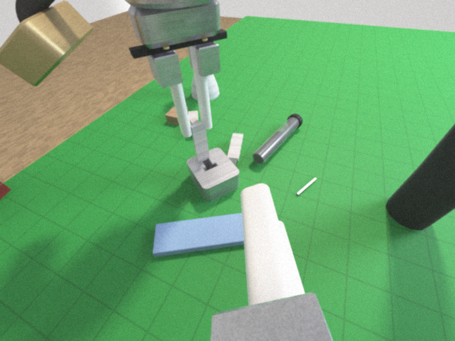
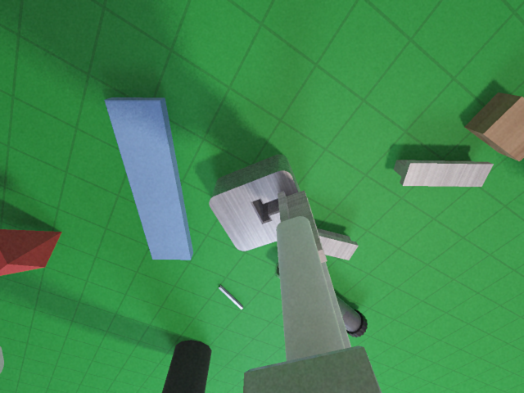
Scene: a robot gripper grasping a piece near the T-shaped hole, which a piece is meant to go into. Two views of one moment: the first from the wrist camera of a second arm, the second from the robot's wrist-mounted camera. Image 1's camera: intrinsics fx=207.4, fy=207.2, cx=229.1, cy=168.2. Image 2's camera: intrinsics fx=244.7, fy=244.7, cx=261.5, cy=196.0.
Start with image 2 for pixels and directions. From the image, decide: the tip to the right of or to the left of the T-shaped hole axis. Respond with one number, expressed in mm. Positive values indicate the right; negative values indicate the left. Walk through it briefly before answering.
Tip at [293, 199], T-shaped hole at [269, 208]
Gap along the axis ≈ 1.0 mm
Pushed straight in, it lands at [293, 198]
Its miss has a component of 25.0 px to the right
Scale that way ≈ 1.5 px/mm
Offset = 25.0 / 1.5 = 16.7 mm
Final answer: 16.7
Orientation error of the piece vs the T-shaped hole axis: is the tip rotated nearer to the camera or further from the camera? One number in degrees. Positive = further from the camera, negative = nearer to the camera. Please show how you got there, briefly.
If it were straight, the piece would be seen about 32° from end-on
It's seen about 32° from end-on
Its tail end leans 32 - 32 = 0°
Final answer: 0
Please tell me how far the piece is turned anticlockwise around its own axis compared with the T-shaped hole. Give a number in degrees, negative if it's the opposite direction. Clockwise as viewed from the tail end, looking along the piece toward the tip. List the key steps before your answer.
Across its tip, its midline runs from [281, 203] to [306, 194]
Matched to the T-shaped hole, that would run from [282, 203] to [306, 194]
So it's rolled about 0°
Final answer: 0
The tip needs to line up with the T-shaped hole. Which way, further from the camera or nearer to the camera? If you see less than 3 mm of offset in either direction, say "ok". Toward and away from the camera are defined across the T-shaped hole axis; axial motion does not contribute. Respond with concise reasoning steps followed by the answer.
Image 2: tip at [293, 199], T-shaped hole at [269, 208]
Image 1: tip at [201, 155], T-shaped hole at [208, 163]
Let g be the gap along the axis, d the offset away from image 2's camera, and s the offset to the right in image 2
s ≈ 16.6 mm
In image 2 it looks -5.3 mm out along the axis: 0.55 g + 0.83 d - 0.08 s = -5.3
In image 1 it looks -7.3 mm across the axis (right is positive): 0.99 d - 0.11 s = -7.3
Solving: g = 1.1 mm, d = -5.5 mm
Final answer: further
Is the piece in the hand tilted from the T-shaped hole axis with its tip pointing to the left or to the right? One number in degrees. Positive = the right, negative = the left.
0
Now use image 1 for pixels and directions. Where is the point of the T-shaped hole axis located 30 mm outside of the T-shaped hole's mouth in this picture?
[205, 146]
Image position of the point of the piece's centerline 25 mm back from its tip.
[198, 141]
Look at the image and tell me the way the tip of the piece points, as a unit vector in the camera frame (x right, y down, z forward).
[0.03, 0.67, 0.75]
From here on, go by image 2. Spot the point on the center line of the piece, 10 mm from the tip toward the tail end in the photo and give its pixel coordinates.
[295, 207]
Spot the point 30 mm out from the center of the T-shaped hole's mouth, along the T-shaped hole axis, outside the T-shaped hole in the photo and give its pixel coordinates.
[271, 237]
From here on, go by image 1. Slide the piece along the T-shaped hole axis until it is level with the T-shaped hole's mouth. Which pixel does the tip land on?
[201, 156]
